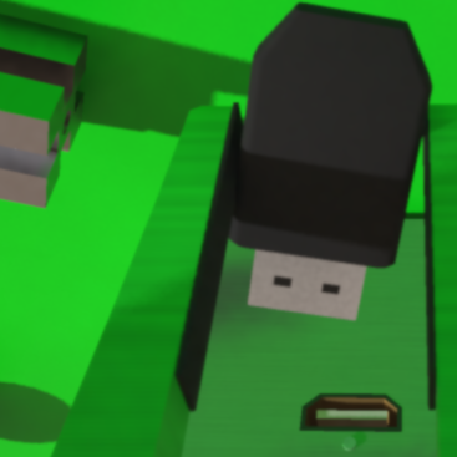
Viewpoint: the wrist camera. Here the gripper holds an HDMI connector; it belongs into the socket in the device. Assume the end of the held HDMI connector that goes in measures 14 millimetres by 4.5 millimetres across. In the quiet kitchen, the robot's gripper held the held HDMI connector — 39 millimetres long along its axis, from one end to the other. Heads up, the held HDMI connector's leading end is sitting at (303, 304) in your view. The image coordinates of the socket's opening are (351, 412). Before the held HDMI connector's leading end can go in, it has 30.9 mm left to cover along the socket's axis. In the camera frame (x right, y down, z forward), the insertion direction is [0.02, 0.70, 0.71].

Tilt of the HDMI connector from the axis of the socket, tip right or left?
left
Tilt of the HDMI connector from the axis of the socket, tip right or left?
left
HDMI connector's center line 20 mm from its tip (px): (327, 165)
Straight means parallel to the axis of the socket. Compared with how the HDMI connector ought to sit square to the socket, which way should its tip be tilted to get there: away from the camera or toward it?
Away from the camera
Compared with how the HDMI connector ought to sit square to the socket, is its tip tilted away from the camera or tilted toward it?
Toward it
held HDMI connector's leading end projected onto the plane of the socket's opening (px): (322, 417)
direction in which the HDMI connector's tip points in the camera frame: [-0.19, 0.92, 0.35]
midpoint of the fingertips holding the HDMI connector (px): (332, 121)
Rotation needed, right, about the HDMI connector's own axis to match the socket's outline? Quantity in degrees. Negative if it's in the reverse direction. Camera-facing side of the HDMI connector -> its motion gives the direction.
-1
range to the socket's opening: 13.9 cm
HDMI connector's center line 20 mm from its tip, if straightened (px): (286, 203)
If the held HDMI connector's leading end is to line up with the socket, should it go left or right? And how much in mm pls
4.7 mm right
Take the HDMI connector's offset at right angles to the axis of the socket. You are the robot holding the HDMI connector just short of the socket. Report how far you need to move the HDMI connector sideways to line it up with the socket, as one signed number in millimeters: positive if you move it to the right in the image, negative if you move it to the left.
+4.7 mm
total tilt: 27 degrees
